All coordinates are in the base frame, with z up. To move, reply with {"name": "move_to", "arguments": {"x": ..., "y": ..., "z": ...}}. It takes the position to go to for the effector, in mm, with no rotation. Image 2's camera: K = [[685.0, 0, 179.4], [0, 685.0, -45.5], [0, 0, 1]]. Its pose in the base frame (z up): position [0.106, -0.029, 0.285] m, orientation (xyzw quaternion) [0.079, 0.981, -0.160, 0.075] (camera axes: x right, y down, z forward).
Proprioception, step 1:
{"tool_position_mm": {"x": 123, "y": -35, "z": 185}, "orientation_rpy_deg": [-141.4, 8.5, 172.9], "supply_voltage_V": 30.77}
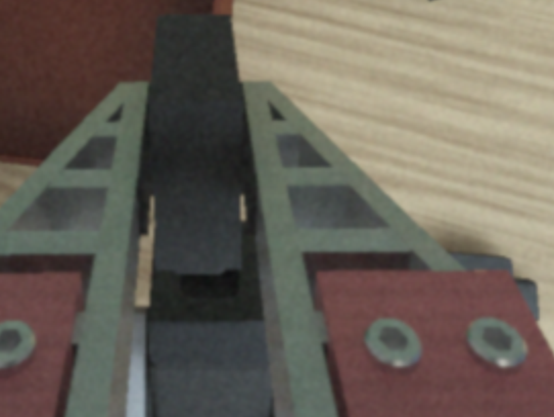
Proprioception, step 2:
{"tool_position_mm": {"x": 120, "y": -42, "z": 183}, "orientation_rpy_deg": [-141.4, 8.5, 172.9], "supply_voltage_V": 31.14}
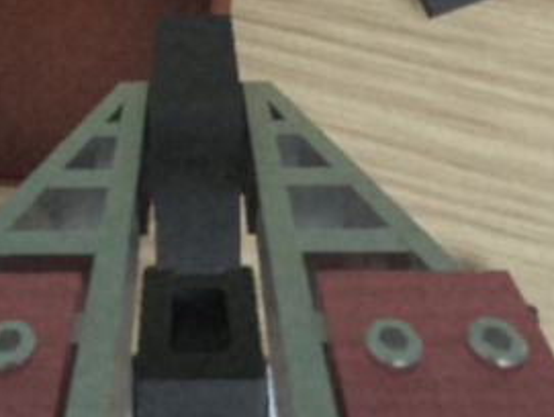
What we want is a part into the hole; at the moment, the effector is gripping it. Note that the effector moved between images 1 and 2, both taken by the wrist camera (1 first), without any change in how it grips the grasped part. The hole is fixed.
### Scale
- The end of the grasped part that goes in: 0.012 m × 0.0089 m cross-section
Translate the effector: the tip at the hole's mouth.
{"name": "move_to", "arguments": {"x": 123, "y": -31, "z": 174}}
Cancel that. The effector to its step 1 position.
{"name": "move_to", "arguments": {"x": 123, "y": -35, "z": 185}}
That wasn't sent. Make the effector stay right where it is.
{"name": "move_to", "arguments": {"x": 120, "y": -42, "z": 183}}
